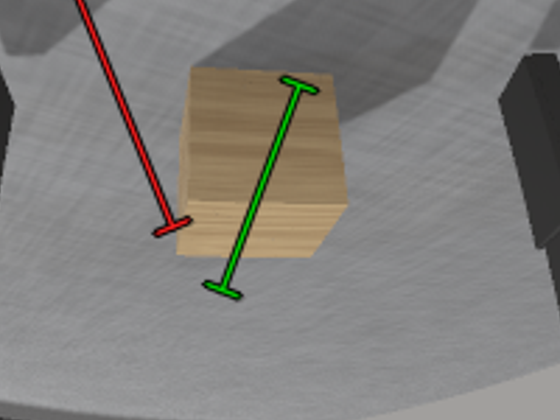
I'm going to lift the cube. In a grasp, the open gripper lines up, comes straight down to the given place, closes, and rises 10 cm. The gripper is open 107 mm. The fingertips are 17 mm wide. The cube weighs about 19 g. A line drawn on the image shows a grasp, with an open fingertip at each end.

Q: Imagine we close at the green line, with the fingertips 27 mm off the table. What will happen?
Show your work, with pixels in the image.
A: Open fingertips: (222, 290) and (299, 85)
Way in: clear.
The fingers overlap it by 4 mm from their tips.
Width at the pads: 31 mm
Once gripped, the pads press on it head-on.
Weight: about 19 g
Center of mass: (253, 168), 1 mm horizontally from the middle of where it's gripped
The pads can hold that.
Answer: It's held firmly, and lifts cleanly.
